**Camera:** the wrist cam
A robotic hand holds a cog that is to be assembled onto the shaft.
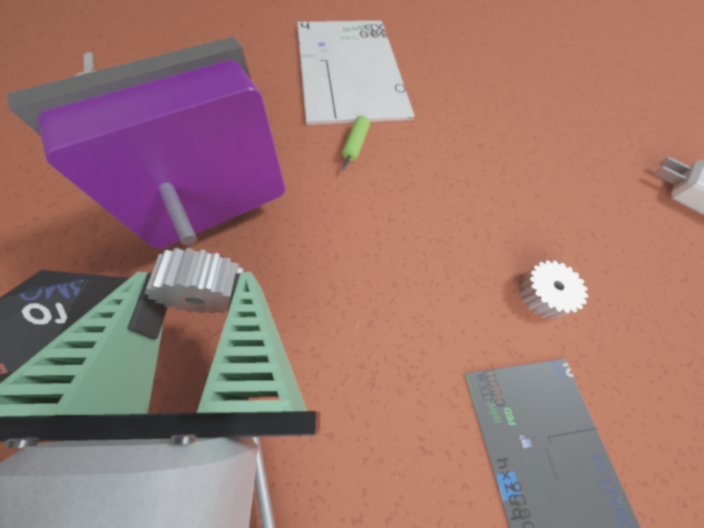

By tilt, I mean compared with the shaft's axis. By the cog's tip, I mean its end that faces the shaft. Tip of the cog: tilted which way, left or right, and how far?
31.1° to the right

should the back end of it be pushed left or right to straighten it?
right

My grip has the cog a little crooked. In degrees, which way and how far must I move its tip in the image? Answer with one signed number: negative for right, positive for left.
31.1°
